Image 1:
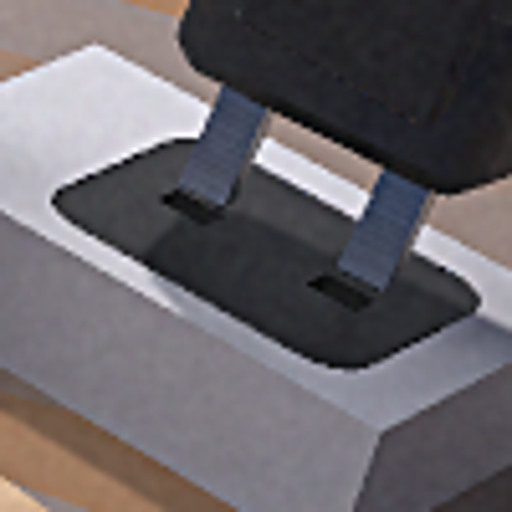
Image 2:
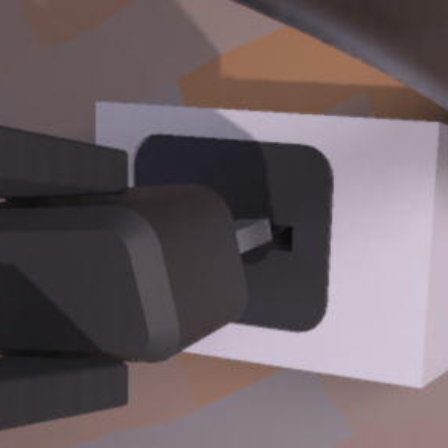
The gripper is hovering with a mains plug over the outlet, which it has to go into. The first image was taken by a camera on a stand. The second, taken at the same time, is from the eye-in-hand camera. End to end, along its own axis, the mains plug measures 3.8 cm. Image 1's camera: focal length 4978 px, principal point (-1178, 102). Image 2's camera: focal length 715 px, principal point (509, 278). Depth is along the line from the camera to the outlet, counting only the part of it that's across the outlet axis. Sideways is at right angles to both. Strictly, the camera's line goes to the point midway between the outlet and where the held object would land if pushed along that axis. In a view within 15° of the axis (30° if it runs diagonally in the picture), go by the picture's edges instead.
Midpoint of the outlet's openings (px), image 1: (265, 249)
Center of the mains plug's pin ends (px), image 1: (283, 237)
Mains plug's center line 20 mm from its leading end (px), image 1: (350, 93)
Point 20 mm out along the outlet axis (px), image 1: (313, 110)
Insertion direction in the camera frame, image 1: [-0.15, 0.86, 0.50]
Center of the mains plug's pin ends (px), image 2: (208, 229)
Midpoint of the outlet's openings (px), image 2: (226, 232)
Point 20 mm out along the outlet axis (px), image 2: (153, 236)
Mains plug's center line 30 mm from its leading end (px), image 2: (84, 275)
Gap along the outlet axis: 0.0030 m
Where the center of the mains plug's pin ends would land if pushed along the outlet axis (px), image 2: (218, 229)
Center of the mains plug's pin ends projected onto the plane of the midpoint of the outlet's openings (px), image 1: (276, 258)
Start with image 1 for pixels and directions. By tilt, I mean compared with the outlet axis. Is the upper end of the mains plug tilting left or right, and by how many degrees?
Right, 5 degrees
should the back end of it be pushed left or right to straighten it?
left
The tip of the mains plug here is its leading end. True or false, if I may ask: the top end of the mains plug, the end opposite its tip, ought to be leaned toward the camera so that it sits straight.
True
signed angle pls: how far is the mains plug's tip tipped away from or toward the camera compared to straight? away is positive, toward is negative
-11°
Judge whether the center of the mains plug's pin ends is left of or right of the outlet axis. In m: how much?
Right, 0.0016 m
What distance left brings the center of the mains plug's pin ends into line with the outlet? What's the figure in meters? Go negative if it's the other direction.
0.0016
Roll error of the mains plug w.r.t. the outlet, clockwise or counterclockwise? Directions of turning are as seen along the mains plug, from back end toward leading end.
Counterclockwise
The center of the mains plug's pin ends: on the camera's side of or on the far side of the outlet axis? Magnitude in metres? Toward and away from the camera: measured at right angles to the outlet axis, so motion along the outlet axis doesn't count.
Camera's side, 0.0012 m
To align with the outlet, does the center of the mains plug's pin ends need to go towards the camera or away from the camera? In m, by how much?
Away, 0.0012 m
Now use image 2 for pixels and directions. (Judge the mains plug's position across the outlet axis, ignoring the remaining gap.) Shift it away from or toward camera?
Toward
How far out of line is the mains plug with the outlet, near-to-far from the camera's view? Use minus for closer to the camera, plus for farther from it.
+1.9 mm
